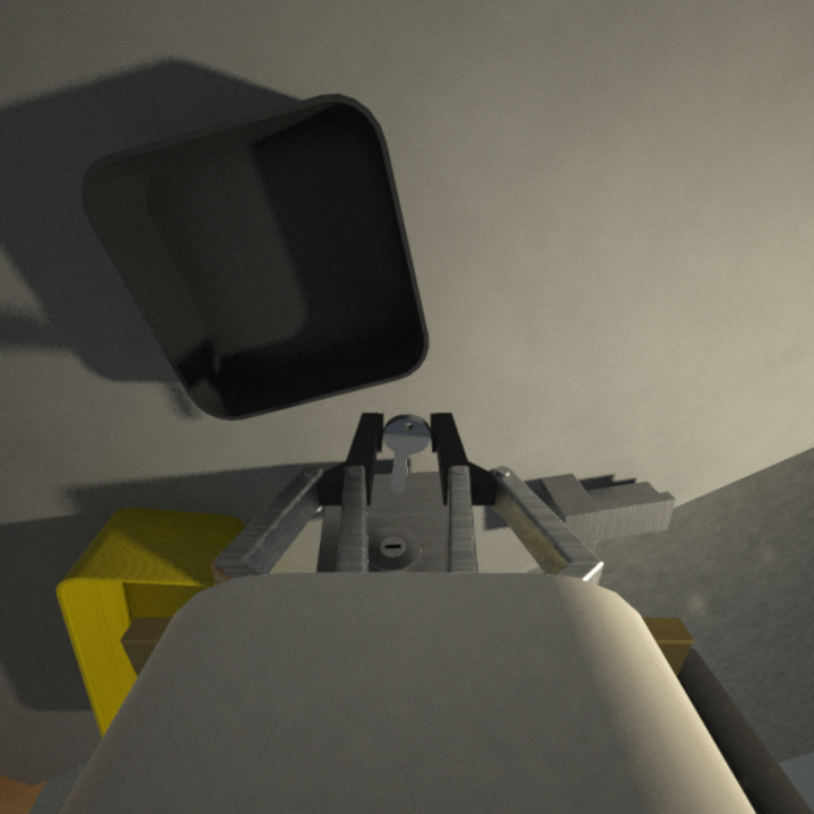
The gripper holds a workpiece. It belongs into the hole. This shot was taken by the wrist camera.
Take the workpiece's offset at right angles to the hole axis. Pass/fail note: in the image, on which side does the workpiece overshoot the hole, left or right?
Right
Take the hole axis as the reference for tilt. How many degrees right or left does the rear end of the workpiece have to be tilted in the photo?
6° left.
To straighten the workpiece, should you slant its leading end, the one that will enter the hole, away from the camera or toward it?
toward
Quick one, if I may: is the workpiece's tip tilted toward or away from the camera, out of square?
Away
